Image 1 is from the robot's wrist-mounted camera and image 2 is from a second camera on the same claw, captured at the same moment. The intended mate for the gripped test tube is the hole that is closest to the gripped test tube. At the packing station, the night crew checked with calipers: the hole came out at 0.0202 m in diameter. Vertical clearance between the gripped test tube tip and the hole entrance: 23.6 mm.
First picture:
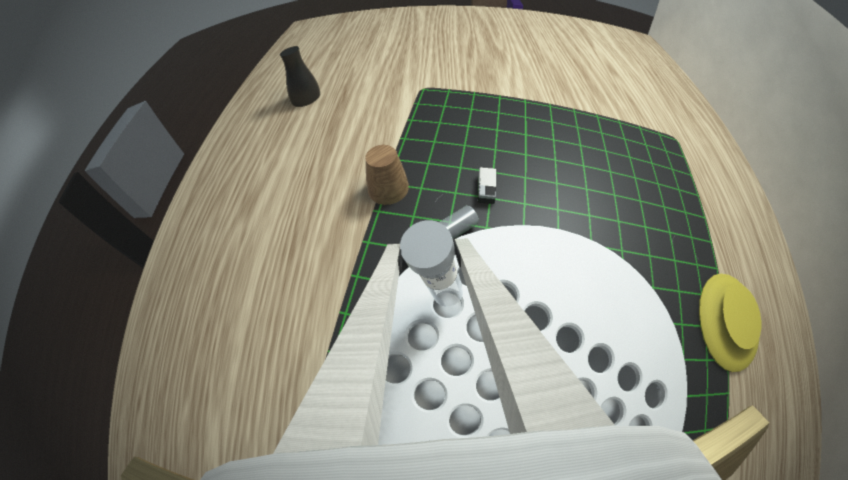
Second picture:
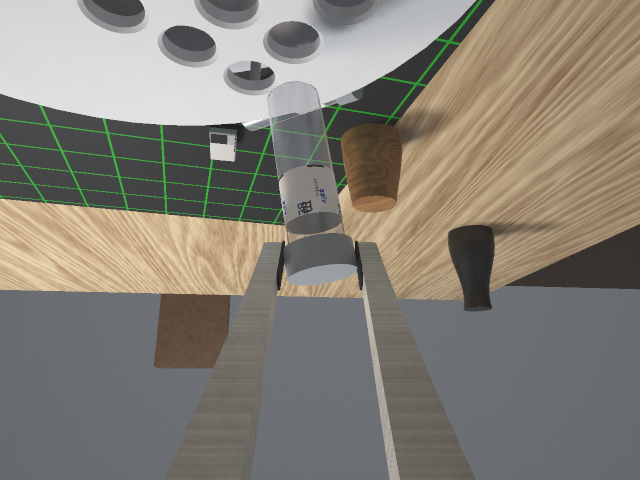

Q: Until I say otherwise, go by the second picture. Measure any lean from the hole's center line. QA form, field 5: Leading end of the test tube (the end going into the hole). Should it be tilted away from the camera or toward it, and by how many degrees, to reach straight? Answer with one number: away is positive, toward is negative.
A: -2°

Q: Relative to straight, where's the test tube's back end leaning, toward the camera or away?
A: It's leaning toward the camera.

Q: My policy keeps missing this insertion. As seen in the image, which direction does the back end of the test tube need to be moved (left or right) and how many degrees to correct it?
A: Left, 9 degrees

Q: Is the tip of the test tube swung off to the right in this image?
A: No.
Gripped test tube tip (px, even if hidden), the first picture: (448, 292)
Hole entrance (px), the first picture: (447, 303)
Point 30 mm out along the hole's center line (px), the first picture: (448, 287)
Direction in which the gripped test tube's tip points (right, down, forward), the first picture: [0.21, 0.45, 0.87]
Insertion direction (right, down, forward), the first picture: [0.05, 0.49, 0.87]
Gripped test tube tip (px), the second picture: (292, 96)
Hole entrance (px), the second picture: (293, 43)
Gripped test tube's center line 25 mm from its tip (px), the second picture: (302, 157)
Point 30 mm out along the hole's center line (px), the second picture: (292, 112)
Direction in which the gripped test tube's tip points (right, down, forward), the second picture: [-0.16, -0.93, 0.32]
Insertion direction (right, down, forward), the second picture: [0.00, -0.95, 0.31]
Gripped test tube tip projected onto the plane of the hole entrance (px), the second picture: (293, 43)
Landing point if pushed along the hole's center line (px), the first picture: (447, 303)

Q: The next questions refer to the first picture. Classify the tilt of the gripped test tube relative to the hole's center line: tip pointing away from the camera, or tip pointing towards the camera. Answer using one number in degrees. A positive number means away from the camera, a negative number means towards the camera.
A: 2
